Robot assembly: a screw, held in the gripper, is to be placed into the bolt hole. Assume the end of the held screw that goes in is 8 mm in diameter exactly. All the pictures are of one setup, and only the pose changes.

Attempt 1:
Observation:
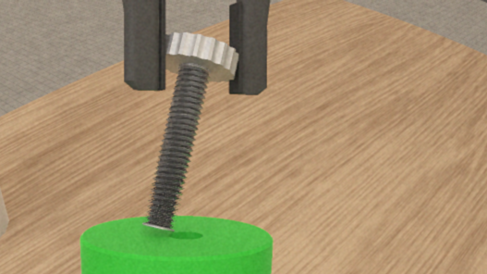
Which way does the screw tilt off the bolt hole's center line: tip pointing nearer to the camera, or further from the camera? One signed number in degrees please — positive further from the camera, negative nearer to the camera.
-12
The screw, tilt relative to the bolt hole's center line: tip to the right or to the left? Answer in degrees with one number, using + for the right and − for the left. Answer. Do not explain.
-13
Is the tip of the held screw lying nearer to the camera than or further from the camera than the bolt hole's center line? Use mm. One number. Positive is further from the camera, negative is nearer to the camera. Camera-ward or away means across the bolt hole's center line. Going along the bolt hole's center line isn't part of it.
-1.6
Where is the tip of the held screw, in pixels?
x=158, y=228

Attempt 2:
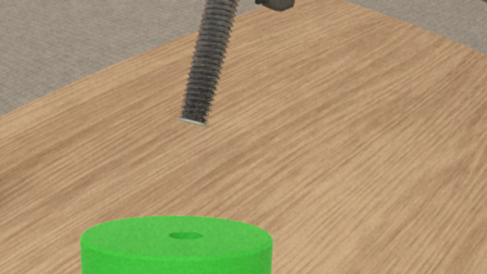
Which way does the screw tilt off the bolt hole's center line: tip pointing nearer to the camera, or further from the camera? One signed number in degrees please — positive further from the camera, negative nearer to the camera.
-2
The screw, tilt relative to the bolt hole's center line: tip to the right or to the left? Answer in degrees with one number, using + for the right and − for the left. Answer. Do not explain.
-14
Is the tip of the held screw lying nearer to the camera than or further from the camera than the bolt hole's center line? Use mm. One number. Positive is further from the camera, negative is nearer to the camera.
2.1
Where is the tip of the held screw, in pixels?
x=192, y=123

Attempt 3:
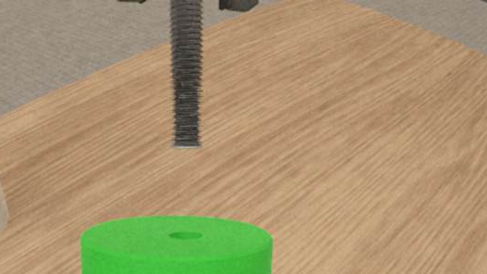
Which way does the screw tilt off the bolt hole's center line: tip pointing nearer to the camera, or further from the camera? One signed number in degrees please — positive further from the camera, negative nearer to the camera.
0
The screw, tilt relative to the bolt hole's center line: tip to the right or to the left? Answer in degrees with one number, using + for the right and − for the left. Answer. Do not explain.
0
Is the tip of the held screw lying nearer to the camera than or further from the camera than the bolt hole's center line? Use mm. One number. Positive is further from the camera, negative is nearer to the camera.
0.0
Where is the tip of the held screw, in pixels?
x=186, y=148

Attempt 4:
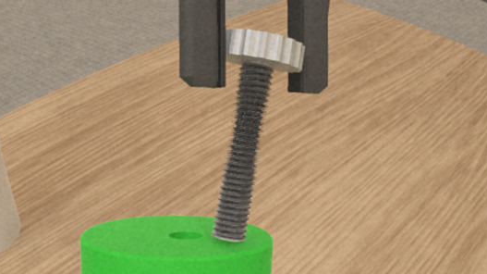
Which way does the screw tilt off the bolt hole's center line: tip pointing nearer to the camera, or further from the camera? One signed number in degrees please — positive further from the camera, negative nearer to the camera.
-1
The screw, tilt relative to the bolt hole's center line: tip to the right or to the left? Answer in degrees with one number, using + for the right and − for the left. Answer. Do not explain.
-9
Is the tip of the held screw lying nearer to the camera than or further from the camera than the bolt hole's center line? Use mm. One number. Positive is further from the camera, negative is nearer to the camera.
-6.3
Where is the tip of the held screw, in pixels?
x=228, y=238

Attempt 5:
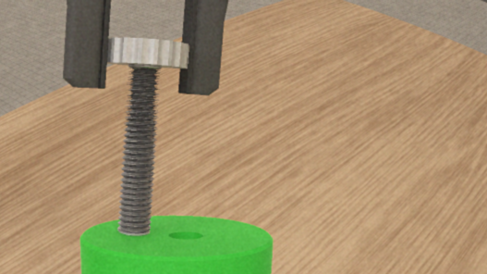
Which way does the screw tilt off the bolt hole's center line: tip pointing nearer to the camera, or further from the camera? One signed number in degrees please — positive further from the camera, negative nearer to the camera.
3
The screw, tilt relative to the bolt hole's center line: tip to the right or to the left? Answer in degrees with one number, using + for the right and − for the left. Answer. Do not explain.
-4
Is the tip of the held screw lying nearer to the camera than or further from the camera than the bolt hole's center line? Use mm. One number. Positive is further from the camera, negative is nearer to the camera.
1.6
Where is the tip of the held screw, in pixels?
x=133, y=231

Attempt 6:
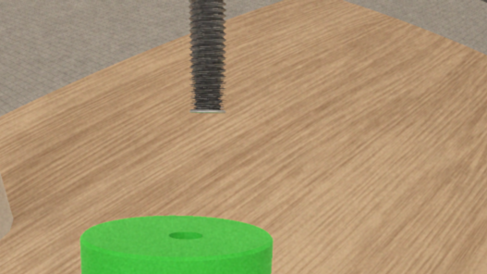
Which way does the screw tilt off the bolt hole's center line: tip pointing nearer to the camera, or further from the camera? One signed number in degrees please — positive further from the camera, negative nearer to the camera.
0
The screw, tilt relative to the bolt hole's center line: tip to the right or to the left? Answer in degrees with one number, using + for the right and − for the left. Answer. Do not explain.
0
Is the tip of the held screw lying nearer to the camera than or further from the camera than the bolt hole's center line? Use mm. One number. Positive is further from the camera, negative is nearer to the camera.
-9.3
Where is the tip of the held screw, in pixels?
x=207, y=113

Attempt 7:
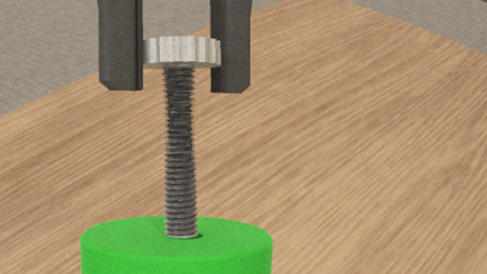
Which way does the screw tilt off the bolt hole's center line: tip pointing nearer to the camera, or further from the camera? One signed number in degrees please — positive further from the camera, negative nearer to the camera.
0
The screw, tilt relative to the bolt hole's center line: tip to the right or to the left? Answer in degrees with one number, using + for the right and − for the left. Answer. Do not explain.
1
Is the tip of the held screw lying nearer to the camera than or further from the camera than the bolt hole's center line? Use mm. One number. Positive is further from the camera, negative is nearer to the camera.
-0.9
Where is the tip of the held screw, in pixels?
x=181, y=235

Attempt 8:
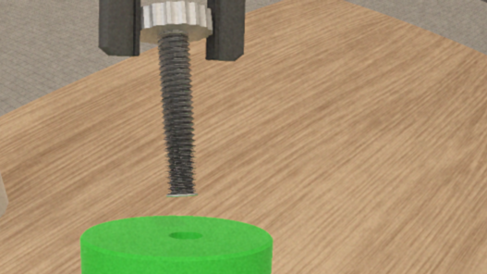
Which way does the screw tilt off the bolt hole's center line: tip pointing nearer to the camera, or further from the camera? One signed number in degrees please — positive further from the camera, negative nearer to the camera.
-7
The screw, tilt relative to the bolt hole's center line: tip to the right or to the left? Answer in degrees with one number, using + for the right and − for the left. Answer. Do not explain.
3
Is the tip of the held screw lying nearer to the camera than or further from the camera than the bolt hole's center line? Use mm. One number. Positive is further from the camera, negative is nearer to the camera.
2.4
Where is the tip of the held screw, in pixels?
x=182, y=196
